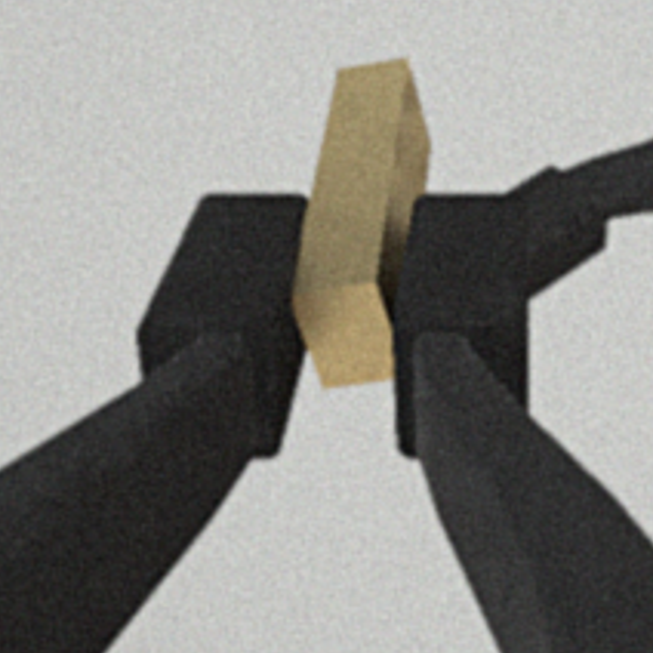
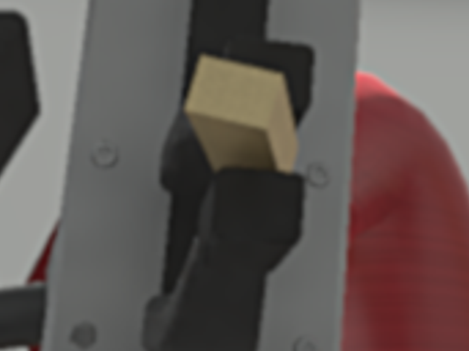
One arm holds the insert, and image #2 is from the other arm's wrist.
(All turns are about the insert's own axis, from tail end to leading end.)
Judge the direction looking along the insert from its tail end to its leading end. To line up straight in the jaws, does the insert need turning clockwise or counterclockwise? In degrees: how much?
11° clockwise
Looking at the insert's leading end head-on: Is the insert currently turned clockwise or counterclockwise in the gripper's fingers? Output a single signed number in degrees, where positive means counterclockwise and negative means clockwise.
-11
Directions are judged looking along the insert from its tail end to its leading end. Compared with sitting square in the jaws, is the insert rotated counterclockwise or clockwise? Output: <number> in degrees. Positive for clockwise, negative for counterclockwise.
-11
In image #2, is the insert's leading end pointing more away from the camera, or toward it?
toward
